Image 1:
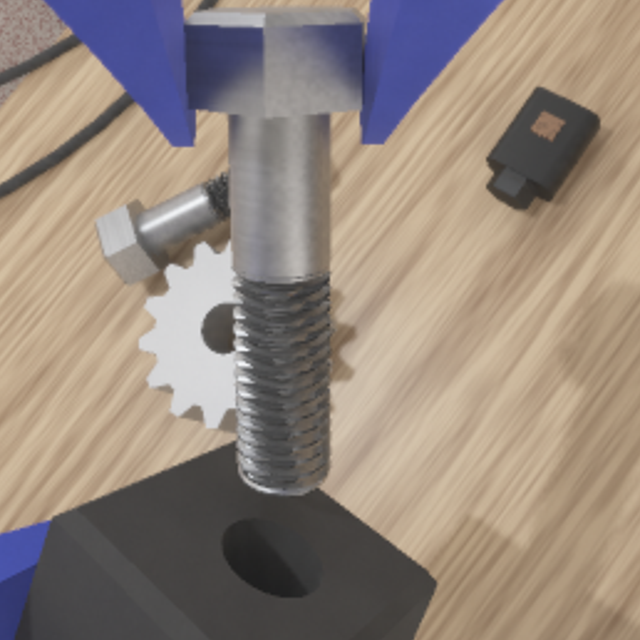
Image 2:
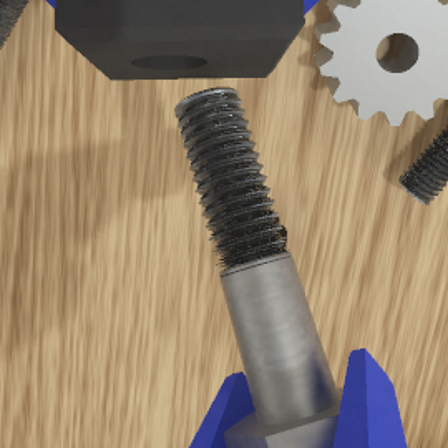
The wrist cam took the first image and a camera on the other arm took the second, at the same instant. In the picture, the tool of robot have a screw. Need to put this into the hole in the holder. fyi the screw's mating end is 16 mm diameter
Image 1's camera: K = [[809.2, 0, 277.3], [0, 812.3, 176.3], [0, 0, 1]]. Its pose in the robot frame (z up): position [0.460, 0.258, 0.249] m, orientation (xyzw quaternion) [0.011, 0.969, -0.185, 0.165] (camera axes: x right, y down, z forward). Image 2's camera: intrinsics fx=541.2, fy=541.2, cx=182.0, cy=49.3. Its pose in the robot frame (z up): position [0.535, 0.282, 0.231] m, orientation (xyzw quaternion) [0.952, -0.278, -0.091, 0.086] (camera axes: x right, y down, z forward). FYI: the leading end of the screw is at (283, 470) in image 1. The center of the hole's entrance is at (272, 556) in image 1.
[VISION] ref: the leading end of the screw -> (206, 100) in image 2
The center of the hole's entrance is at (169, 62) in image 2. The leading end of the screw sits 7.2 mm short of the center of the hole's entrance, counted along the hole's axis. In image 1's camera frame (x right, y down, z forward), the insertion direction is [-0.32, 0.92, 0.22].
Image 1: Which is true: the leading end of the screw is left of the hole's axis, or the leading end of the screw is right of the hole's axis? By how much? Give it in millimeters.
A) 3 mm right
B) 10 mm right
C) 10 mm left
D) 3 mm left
D
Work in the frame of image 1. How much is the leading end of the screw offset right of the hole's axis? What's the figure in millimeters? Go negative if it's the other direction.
-3
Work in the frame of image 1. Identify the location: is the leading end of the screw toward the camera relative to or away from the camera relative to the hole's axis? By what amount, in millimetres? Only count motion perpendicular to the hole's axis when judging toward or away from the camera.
12 mm away
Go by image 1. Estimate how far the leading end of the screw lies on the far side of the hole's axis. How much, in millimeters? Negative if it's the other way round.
12
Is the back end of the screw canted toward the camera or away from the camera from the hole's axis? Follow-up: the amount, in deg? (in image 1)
5° toward
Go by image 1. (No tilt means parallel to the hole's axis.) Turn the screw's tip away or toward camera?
toward
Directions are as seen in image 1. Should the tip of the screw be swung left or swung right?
It should be swung left.
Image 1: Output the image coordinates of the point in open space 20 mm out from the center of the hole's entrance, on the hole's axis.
(315, 445)
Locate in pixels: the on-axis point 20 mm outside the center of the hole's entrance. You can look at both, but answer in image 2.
(170, 156)
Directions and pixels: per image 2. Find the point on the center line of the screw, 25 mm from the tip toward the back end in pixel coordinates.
(238, 208)
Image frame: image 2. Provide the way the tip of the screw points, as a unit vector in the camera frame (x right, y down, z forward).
[-0.26, -0.87, 0.42]
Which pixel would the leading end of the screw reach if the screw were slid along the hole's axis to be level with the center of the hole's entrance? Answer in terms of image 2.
(205, 69)
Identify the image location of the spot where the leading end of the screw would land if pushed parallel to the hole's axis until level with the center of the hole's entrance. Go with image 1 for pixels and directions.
(270, 506)
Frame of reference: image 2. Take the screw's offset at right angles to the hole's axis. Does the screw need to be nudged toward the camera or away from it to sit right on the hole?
Toward it
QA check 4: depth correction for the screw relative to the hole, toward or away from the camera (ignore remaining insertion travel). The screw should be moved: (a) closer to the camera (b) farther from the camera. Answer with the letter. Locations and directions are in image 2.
a
